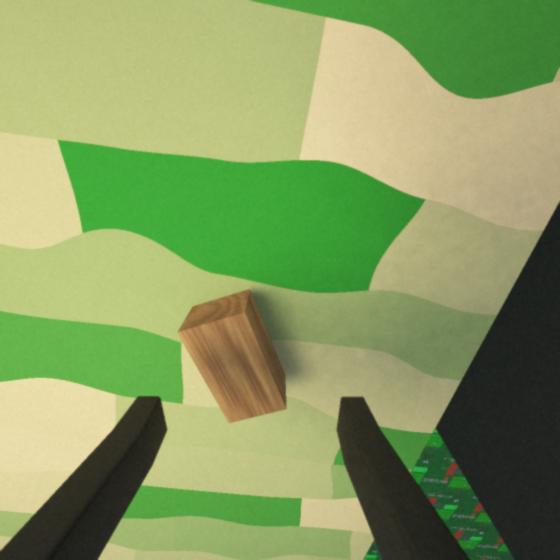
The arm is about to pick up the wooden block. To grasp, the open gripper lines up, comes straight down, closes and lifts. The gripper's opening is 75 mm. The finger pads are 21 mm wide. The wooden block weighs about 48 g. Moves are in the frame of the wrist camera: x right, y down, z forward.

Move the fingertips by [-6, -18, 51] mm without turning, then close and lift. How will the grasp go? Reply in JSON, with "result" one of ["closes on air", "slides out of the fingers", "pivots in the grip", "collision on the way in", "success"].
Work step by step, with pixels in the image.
Open fingertips: [190, 344] and [311, 345]
Their height above the table: 12 mm
Way in: clear.
The fingers overlap it by 17 mm from their tips.
Width at the pads: 41 mm
Once gripped, the pads press on it about 10° from head-on.
Weight: about 48 g
Center of mass: [239, 357], 8 mm horizontally from the middle of where it's gripped
The pads can hold that.
Answer: {"result": "success"}

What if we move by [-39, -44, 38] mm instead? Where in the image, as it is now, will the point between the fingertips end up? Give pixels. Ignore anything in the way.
[190, 303]
